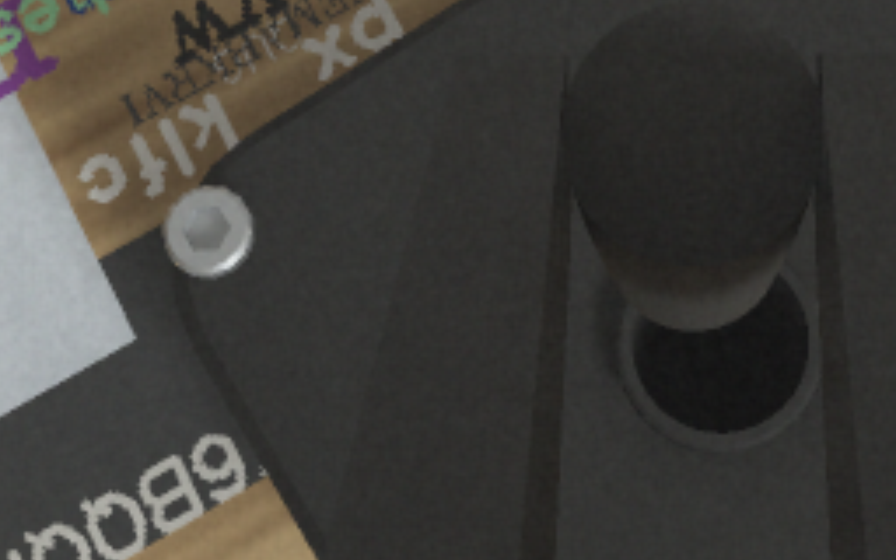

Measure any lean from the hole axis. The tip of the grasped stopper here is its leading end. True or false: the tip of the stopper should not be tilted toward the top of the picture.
True
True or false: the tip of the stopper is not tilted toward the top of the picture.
False
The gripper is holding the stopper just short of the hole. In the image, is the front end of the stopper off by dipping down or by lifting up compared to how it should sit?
up
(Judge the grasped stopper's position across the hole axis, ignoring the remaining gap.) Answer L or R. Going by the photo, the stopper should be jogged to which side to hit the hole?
R
